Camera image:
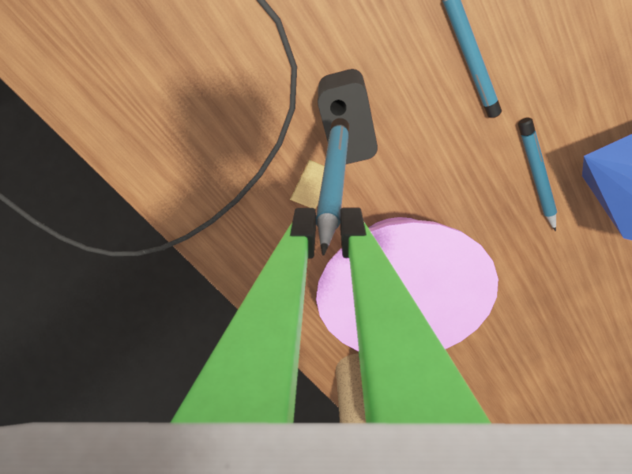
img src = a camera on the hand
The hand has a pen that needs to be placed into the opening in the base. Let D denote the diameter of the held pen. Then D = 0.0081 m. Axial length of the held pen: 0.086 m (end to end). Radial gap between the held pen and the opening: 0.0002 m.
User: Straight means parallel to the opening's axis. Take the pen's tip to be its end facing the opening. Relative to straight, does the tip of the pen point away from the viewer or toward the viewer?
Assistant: toward
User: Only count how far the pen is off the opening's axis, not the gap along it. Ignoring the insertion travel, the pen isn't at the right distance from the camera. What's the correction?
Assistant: Move it farther from the camera.
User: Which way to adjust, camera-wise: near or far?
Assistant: Far.
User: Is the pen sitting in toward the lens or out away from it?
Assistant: in
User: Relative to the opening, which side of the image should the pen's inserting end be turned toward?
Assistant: Left
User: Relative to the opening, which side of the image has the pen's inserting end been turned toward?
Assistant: Right
